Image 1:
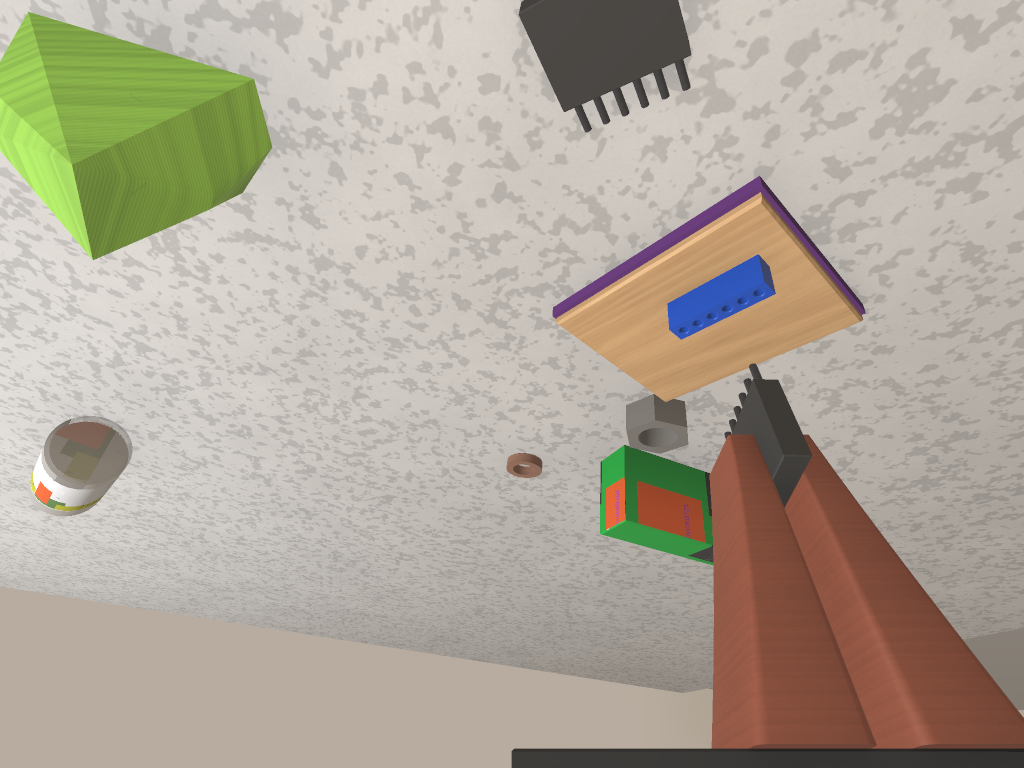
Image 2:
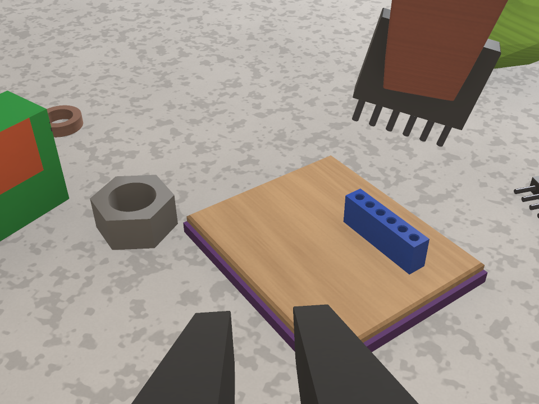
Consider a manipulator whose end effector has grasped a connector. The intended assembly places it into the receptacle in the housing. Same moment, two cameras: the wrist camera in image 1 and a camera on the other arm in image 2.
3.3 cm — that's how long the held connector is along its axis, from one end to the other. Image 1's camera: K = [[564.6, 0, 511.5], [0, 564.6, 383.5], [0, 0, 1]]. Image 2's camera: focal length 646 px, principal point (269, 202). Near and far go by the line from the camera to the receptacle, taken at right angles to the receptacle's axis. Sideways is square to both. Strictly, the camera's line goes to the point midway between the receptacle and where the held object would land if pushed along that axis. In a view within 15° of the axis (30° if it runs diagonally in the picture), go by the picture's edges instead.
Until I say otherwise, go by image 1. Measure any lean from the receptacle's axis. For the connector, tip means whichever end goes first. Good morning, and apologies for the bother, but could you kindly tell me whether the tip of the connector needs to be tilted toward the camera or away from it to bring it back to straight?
Toward
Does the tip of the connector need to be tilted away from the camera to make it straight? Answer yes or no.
no
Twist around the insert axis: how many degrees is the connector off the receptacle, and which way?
43°, counterclockwise
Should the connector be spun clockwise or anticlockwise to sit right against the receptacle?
clockwise
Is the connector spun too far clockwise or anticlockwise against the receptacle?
anticlockwise
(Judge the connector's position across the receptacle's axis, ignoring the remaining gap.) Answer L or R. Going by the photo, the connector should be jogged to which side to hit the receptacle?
L
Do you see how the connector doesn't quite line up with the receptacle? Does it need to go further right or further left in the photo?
It needs to go further left.
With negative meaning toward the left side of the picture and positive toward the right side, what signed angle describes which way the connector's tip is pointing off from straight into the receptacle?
-7°
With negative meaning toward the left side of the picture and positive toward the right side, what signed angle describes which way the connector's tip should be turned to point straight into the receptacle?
+7°
